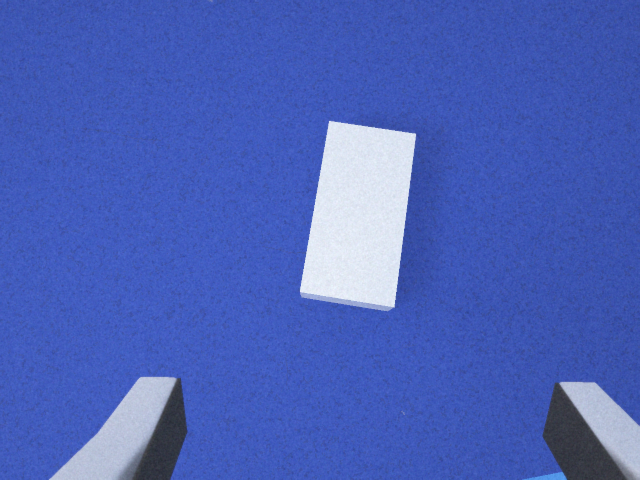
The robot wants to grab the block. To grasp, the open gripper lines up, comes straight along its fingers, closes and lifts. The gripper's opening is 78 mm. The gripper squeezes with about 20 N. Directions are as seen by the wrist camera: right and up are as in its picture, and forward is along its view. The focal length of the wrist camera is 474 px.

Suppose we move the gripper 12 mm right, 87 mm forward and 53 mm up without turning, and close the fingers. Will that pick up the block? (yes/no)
yes
